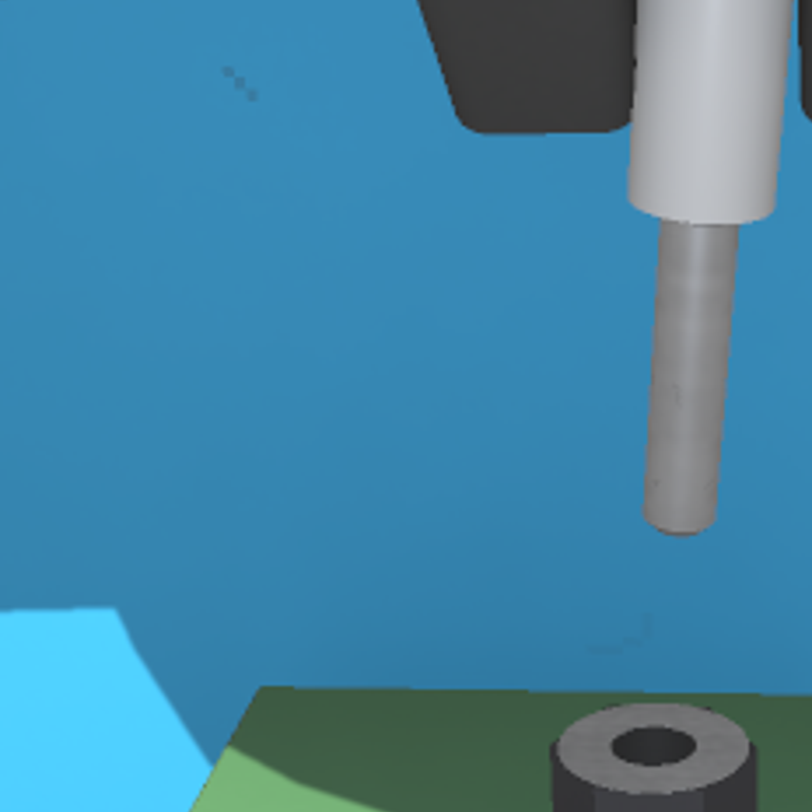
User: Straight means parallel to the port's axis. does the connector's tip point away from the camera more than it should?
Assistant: yes
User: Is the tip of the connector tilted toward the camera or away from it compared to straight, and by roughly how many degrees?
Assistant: Away from the camera, 6°
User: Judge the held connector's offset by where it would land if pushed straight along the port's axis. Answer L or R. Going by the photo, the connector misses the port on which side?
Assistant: R
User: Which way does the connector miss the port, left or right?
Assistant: right
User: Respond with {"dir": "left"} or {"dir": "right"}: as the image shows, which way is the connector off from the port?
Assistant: {"dir": "right"}
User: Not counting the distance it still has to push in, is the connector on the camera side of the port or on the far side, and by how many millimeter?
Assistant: On the far side, 11.4 mm.
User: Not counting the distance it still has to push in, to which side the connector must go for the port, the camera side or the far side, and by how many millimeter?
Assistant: To the camera side, 11.4 mm.
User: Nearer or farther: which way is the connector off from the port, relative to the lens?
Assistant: Farther
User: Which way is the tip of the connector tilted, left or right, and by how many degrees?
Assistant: Left, 4 degrees
